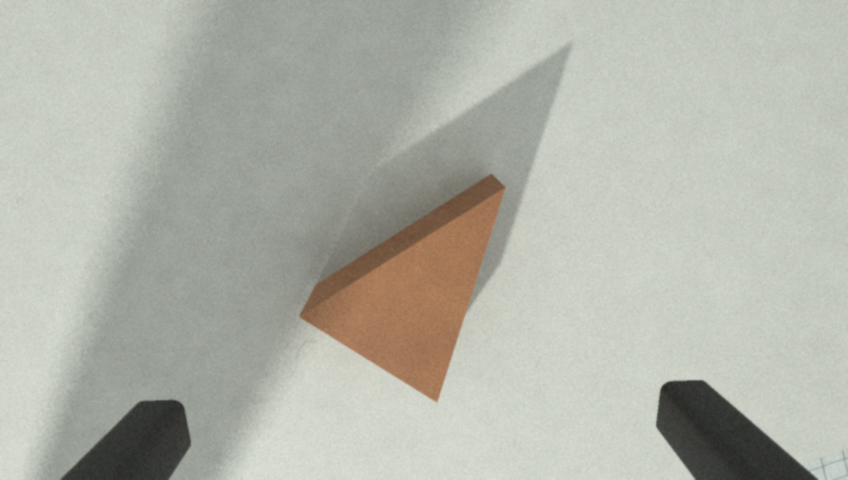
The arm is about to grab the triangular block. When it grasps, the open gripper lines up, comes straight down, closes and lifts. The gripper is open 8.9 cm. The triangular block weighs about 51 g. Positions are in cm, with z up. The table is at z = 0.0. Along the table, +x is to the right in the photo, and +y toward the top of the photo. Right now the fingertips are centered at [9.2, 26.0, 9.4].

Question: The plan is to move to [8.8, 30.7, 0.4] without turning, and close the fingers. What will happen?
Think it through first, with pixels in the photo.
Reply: Open fingertips: [276, 134] and [539, 125]
Their height above the table: 0.4 cm
Way in: clear.
Between the pads: nothing. They close 1.1 cm to the side of it.
Answer: The fingers miss it, and close on air.

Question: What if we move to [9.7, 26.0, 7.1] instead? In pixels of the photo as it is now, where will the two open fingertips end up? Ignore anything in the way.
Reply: [254, 362] and [634, 348]

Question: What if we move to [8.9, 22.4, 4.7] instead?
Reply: [265, 425] and [559, 414]
